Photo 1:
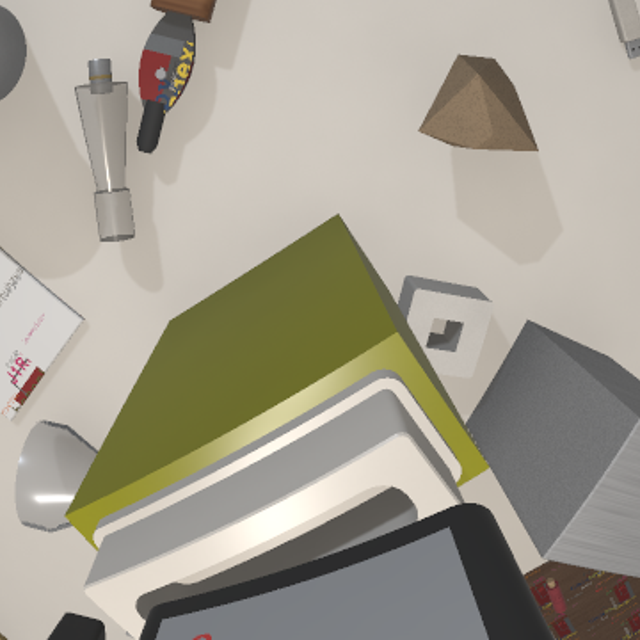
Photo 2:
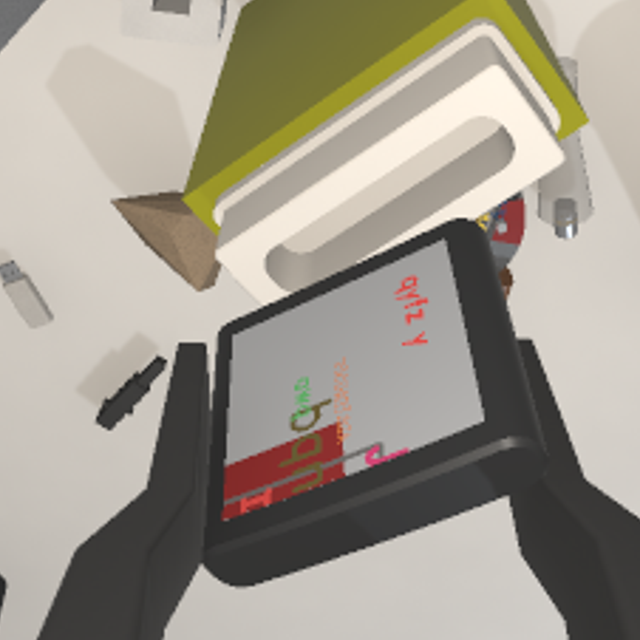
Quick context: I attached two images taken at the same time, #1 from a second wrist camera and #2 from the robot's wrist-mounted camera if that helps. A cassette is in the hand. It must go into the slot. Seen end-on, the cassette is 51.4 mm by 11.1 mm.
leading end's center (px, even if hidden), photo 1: (317, 588)
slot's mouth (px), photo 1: (268, 572)
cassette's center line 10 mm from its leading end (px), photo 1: (317, 636)
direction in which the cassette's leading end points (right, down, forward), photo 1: [0.00, 0.00, 1.00]
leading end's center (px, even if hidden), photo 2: (349, 292)
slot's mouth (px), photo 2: (386, 209)
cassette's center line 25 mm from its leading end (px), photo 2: (358, 395)
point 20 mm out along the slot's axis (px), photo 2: (390, 271)
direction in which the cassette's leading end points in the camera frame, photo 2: [-0.01, -0.54, 0.84]
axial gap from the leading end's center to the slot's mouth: 13 mm
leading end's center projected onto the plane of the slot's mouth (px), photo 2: (349, 252)
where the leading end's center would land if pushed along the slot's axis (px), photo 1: (313, 532)
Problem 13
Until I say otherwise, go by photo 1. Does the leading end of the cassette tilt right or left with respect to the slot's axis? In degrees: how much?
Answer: 3° right
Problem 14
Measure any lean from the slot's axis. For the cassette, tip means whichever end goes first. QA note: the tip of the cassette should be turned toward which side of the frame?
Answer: Left
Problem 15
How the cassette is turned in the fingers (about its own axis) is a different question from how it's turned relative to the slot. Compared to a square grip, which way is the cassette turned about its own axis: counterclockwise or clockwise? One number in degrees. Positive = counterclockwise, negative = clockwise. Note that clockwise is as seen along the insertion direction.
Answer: 31
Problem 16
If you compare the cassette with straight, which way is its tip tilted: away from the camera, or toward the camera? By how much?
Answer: Away from the camera, 4 degrees
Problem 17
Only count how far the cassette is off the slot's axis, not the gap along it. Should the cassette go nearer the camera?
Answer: No
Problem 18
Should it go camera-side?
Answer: No.
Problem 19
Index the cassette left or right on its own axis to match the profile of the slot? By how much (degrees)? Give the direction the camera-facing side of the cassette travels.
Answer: 8° left
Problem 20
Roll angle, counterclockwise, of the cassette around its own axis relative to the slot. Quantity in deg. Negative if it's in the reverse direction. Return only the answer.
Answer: -8
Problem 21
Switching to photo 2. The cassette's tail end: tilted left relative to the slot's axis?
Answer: no
